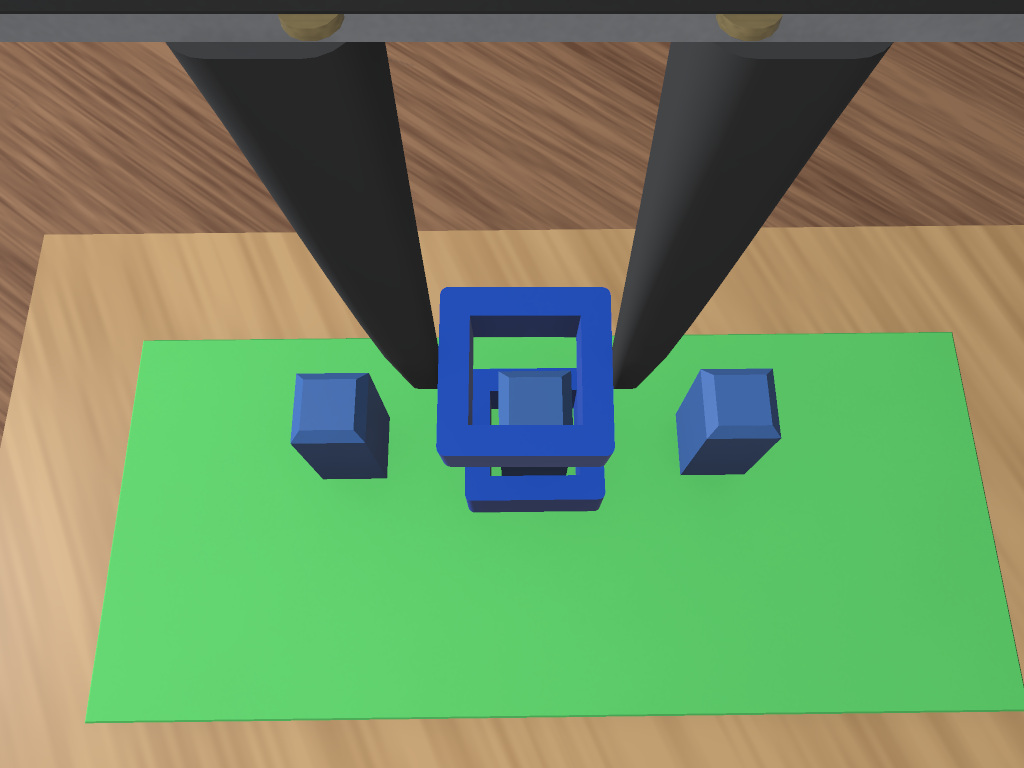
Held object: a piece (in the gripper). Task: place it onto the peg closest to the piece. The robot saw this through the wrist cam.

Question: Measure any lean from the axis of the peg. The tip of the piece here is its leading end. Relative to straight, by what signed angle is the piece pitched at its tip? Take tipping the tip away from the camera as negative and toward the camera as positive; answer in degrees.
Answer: -6°
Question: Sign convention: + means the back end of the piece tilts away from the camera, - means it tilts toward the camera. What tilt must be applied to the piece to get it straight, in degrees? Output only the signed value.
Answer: +6
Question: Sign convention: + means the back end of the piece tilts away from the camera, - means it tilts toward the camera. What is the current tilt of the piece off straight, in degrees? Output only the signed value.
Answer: -6
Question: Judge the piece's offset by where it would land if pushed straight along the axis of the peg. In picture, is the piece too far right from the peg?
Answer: No
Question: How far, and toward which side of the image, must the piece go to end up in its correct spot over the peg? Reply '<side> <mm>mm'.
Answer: right 2mm
